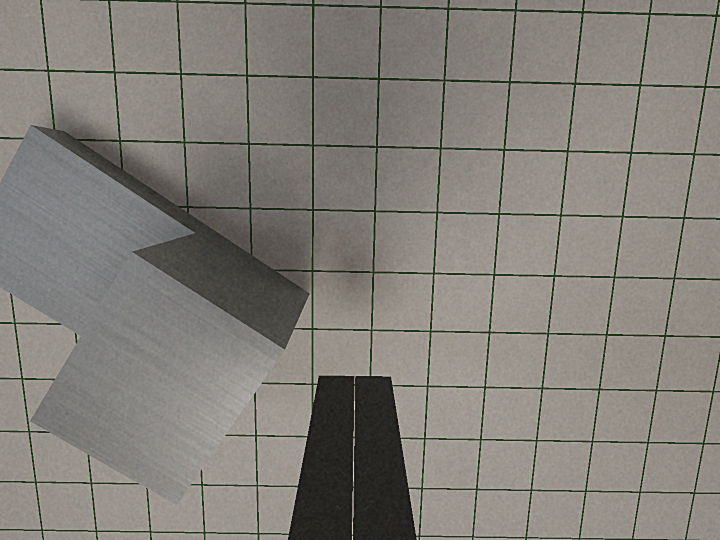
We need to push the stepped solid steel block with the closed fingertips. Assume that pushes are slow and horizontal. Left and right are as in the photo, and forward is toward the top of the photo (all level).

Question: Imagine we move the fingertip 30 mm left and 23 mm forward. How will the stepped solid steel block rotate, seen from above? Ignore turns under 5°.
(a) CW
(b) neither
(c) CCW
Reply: c
